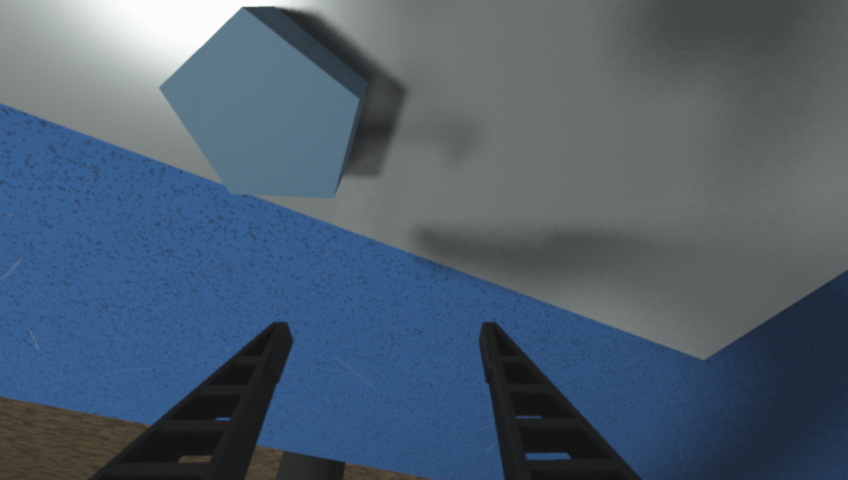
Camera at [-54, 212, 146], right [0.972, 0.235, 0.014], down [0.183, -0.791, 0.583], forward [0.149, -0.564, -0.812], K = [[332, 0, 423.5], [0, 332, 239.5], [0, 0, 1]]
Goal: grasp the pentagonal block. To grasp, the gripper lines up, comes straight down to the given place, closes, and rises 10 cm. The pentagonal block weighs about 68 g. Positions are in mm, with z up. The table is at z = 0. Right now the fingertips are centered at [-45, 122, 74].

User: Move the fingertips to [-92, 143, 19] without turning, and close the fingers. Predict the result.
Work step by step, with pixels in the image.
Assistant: Open fingertips: [213, 174] and [367, 176]
Their height above the table: 19 mm
Way in: clear.
The fingers overlap it by 8 mm from their tips.
Width at the pads: 46 mm
Once gripped, the pads press on it about 20° from head-on.
Weight: about 68 g
Center of mass: [280, 115], 23 mm horizontally from the middle of where it's gripped
The pads can hold that.
Answer: It's held firmly, and lifts cleanly.

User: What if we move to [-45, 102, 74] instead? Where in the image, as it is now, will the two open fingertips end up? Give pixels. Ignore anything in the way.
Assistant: [287, 367] and [459, 367]

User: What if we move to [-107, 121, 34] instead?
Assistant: [162, 232] and [320, 233]
